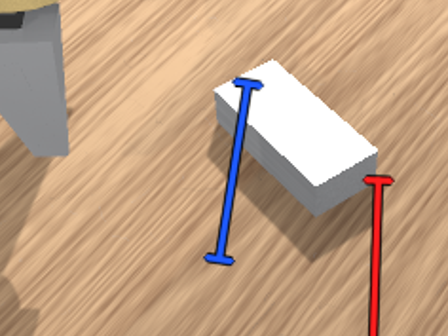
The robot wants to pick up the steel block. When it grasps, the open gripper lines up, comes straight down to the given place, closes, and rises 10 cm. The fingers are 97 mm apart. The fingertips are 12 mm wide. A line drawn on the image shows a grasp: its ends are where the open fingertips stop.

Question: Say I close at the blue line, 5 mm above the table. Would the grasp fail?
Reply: Yes
